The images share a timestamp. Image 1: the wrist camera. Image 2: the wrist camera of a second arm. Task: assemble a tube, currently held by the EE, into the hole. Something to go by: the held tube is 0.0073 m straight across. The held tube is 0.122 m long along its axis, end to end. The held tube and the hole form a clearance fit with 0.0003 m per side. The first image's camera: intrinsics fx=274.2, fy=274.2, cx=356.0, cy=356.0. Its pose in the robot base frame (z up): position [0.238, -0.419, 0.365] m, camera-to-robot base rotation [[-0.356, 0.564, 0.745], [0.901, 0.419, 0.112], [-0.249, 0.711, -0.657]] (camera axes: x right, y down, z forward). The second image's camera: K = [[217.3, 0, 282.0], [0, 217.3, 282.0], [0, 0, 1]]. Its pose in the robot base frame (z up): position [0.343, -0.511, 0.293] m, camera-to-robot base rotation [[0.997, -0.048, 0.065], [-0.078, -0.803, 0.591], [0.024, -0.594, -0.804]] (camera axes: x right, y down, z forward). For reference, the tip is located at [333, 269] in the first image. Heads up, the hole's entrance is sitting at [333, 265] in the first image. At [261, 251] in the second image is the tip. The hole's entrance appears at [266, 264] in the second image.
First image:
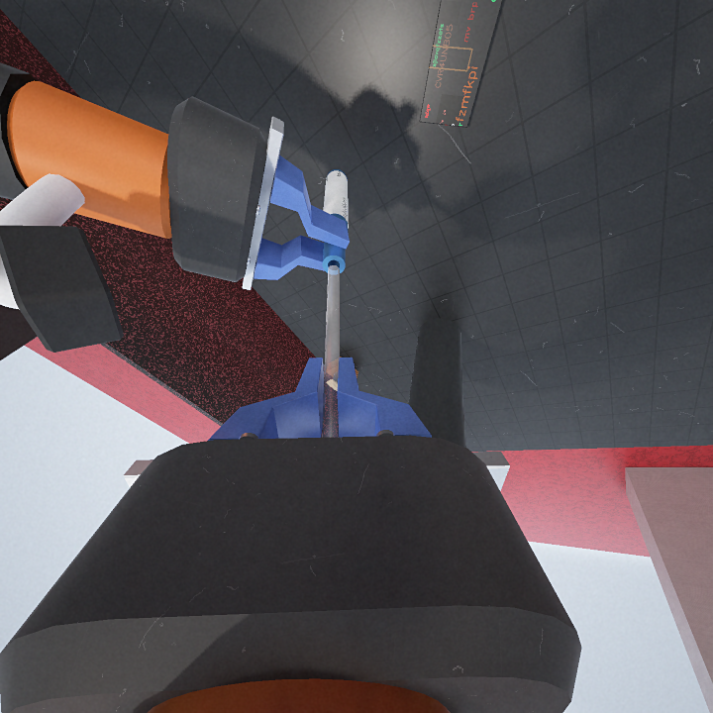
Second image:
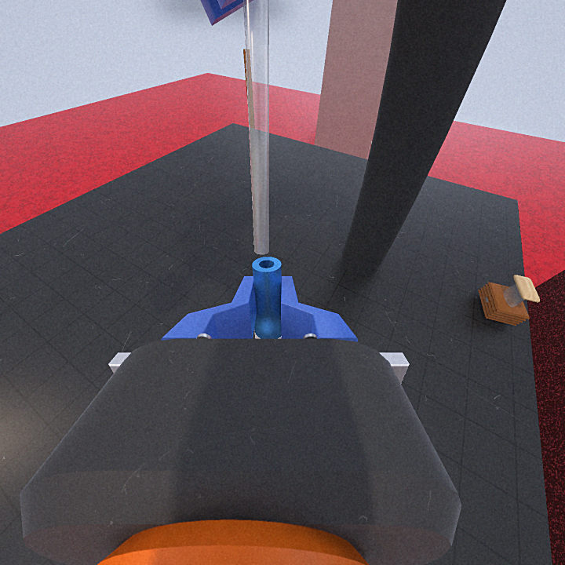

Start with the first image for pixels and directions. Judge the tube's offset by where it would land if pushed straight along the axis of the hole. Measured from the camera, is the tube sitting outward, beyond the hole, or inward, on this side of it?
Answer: Inward
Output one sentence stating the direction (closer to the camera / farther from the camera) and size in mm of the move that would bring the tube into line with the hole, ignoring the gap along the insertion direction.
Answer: Move it 2.1 mm farther from the camera.
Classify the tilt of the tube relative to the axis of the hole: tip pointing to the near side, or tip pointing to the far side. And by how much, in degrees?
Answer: near side, 2 deg
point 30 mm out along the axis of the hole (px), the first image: [332, 296]
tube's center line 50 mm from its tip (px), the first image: [332, 331]
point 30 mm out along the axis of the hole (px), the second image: [263, 204]
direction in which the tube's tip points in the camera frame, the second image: [-0.03, 0.82, 0.57]
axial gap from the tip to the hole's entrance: 7.8 mm
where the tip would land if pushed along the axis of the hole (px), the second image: [262, 264]
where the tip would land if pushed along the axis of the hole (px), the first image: [334, 262]
